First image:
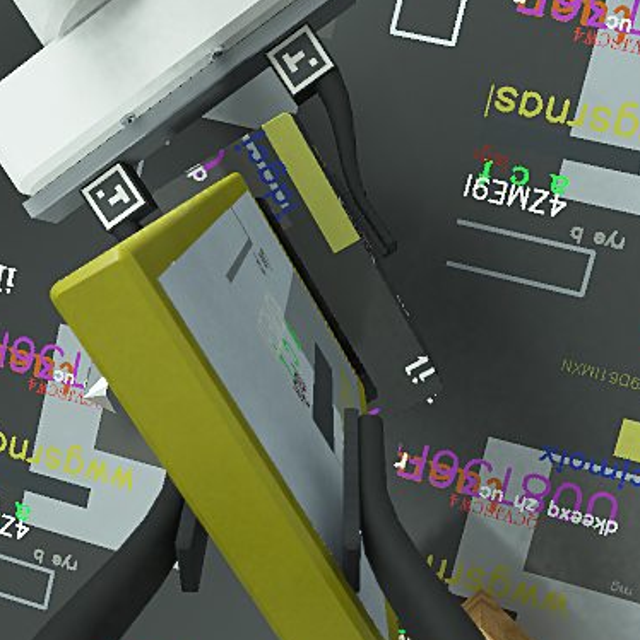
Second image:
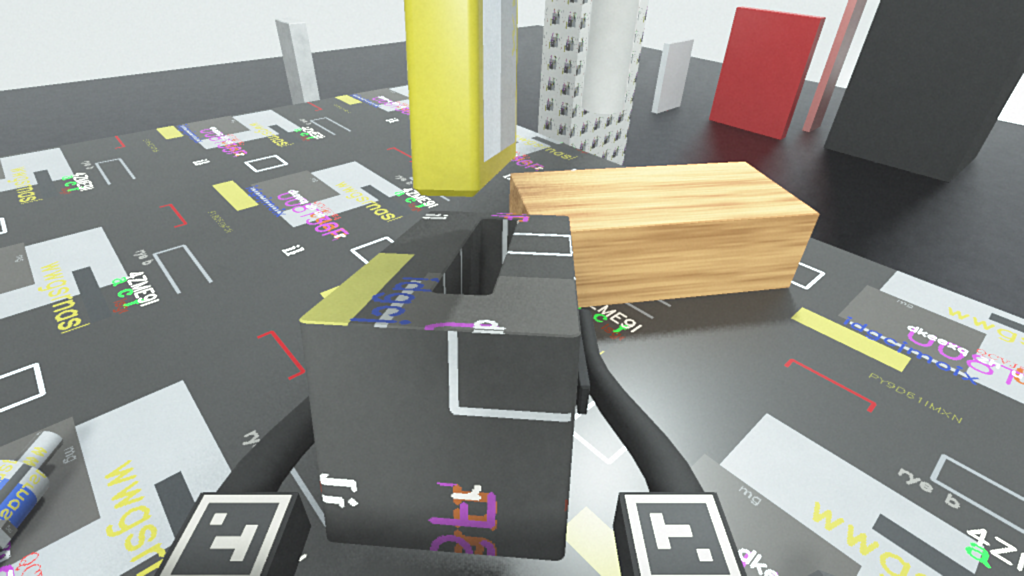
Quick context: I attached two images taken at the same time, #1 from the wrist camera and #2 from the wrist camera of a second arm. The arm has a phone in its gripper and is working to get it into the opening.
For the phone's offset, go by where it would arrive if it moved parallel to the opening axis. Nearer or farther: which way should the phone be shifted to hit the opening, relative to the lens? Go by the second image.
Farther
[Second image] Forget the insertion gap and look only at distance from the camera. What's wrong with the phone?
Too close to the camera.
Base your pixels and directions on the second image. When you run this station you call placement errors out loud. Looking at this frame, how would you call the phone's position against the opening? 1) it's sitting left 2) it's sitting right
1
